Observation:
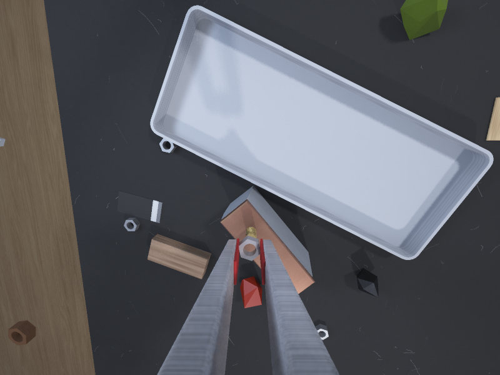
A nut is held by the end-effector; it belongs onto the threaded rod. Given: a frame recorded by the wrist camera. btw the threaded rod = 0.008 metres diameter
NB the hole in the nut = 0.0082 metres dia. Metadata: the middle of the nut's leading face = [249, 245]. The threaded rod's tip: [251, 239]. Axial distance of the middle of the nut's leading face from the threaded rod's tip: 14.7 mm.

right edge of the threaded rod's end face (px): [256, 239]
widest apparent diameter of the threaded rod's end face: 11 px
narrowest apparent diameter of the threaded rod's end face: 10 px
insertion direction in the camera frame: [0.00, -0.16, 0.99]
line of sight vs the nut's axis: 22°
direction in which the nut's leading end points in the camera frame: [0.00, -0.16, 0.99]
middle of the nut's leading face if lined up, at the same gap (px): [251, 247]
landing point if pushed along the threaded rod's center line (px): [249, 237]
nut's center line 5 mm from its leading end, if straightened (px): [249, 248]
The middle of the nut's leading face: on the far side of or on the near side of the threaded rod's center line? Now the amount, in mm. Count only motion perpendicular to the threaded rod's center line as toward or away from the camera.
near side, 1 mm
